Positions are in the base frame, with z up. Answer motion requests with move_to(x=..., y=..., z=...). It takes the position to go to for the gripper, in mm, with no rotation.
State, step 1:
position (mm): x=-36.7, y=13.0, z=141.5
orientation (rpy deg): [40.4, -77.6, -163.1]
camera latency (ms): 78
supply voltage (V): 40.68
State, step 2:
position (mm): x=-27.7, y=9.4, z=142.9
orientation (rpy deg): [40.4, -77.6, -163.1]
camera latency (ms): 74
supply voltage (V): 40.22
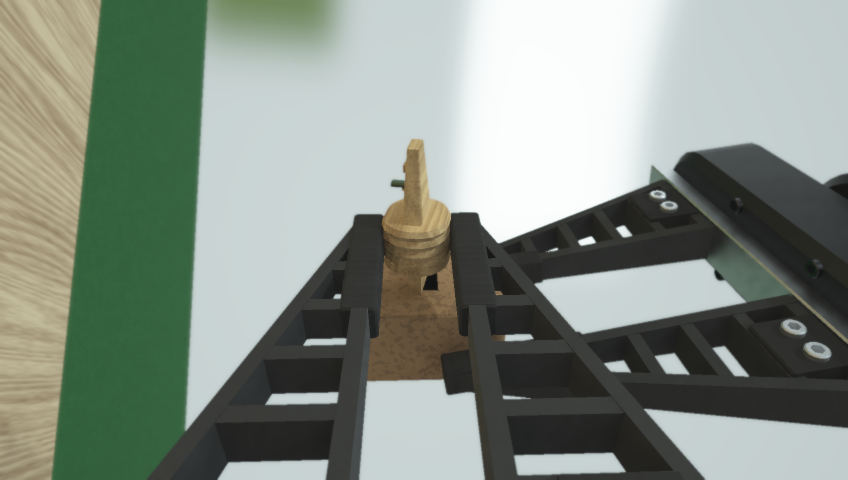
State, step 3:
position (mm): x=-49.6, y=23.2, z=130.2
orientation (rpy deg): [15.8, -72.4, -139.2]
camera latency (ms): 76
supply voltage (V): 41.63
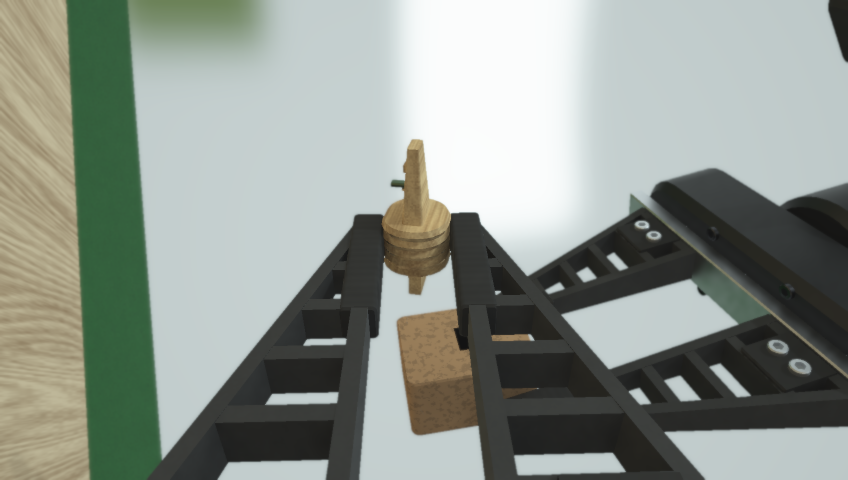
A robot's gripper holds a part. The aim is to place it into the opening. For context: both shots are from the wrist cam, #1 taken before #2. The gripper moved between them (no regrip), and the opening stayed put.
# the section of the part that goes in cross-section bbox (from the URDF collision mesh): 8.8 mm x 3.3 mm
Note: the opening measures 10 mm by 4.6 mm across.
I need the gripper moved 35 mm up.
move_to(x=-49.6, y=23.2, z=165.2)
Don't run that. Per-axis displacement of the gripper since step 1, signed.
x=-12.9, y=10.2, z=-11.3
